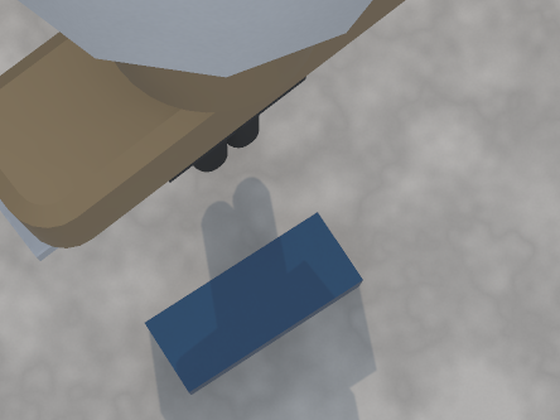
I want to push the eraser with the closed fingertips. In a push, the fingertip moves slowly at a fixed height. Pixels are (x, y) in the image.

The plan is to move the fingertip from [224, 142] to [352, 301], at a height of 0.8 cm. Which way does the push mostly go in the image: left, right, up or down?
down

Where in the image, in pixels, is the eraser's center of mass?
[254, 304]

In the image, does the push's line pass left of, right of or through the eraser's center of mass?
Right of it

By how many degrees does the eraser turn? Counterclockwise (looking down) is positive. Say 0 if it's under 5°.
-47
